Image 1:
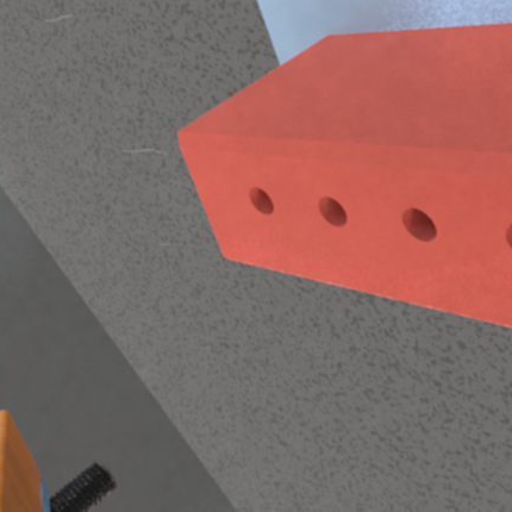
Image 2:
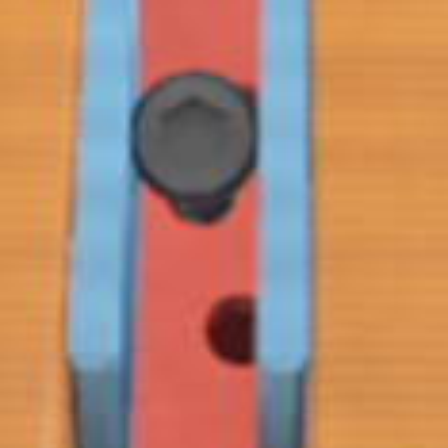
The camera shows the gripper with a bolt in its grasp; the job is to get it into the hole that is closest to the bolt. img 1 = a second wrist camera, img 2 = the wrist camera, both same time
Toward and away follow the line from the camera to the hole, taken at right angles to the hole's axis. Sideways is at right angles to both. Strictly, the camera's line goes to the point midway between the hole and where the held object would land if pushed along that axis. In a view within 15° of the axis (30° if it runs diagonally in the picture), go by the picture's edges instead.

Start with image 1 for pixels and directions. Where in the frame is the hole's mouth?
[419, 225]
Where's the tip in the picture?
[105, 474]
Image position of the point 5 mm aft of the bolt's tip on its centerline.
[62, 509]
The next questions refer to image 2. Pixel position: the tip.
[201, 192]
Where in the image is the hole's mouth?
[240, 330]
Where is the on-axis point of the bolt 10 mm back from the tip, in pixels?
[197, 160]
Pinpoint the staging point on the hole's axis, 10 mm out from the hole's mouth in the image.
[242, 312]
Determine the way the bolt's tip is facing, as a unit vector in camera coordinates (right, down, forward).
[0.01, 0.15, 0.99]
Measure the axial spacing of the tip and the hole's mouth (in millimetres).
41
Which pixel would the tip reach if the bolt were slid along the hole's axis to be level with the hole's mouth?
[206, 294]
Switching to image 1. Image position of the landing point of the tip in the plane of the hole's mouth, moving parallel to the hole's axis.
[408, 237]
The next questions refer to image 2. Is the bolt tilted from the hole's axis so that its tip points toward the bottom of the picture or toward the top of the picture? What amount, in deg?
0.9° up
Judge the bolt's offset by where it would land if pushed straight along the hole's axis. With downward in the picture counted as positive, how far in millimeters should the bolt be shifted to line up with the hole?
+2 mm
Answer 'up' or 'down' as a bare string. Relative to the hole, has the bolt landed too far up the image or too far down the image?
up
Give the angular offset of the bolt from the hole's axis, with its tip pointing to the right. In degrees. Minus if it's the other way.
+0.5
